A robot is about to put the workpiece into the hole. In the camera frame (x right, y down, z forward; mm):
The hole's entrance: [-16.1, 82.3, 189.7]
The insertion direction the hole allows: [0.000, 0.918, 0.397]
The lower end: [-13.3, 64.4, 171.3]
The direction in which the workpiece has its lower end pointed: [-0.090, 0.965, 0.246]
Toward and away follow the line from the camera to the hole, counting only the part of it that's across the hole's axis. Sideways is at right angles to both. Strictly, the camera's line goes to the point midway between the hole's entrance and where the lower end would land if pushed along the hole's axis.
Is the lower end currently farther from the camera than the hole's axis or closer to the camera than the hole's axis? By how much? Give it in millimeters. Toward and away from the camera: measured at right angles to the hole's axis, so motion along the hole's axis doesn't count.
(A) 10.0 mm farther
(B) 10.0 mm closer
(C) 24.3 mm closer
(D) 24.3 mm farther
B

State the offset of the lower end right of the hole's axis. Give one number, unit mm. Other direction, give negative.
1.7

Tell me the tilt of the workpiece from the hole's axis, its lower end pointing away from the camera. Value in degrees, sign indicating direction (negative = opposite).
-9

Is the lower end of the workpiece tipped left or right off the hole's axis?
left
